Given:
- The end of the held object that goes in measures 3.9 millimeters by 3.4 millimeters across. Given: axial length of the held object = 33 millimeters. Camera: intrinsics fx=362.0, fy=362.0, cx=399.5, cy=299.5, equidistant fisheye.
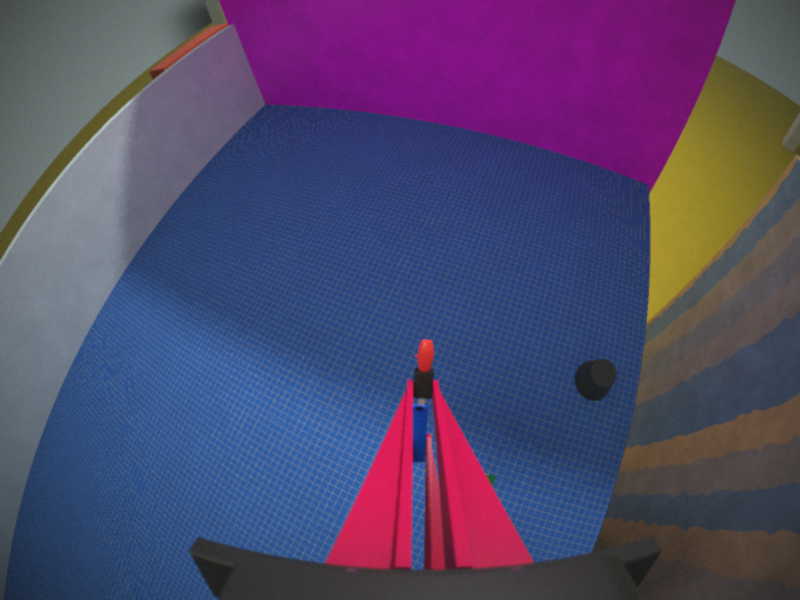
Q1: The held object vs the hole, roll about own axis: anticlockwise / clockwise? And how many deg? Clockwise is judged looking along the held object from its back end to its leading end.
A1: Hard to tell from this view: somewhere between 49 degrees clockwise and 11 degrees anticlockwise. I'd look again from closer, or from another side.
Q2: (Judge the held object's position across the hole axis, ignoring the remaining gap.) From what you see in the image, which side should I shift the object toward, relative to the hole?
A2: The left
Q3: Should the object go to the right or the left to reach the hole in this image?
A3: The left
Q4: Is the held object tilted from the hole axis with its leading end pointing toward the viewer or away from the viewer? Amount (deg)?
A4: Toward, 2 degrees
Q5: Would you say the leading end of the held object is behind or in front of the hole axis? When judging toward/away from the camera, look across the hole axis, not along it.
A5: In front
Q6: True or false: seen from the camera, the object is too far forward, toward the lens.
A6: True
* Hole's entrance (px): (419, 408)
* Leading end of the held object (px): (421, 404)
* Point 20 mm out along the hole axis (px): (420, 372)
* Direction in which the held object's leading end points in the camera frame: [-0.06, 0.98, 0.19]
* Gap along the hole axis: 0.36 cm
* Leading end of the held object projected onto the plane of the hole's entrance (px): (421, 410)
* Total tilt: 3 degrees
